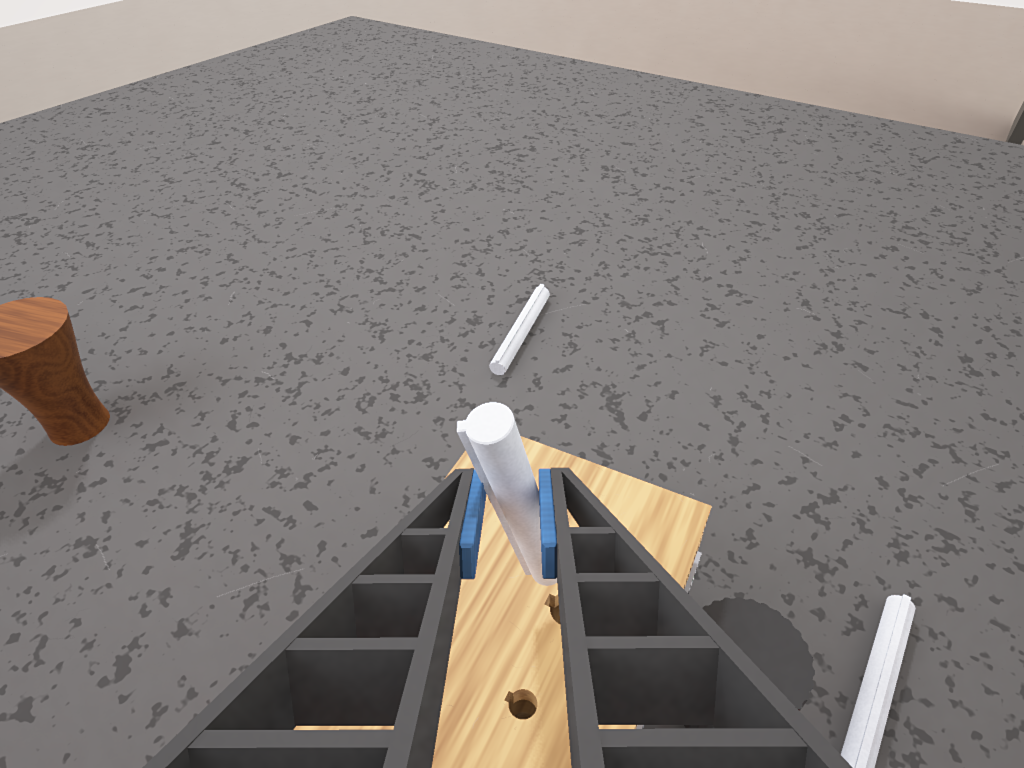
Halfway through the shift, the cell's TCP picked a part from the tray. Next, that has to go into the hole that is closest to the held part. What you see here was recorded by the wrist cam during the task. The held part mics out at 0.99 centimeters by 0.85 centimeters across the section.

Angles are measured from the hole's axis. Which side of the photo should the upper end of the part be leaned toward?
The right.
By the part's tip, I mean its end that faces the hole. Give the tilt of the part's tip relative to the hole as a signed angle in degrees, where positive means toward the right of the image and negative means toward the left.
+9°
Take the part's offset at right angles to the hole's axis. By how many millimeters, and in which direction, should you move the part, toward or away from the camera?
3.5 mm toward the camera
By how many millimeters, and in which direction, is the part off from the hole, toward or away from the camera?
3.5 mm away from the camera
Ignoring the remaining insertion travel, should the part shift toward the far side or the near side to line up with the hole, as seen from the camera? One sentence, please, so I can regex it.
It should shift toward the near side.
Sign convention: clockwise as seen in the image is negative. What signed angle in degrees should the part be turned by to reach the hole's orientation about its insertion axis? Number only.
-27
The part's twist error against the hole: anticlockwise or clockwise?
The twist error is anticlockwise.
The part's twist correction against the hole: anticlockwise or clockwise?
The twist correction is clockwise.
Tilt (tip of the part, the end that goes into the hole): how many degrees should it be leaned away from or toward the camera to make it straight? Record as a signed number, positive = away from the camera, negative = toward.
-10°
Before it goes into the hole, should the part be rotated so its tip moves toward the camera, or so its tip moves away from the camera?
It should be rotated so its tip moves toward the camera.
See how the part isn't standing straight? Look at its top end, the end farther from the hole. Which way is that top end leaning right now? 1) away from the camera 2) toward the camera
2
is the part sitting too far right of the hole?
no
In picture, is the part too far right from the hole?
No
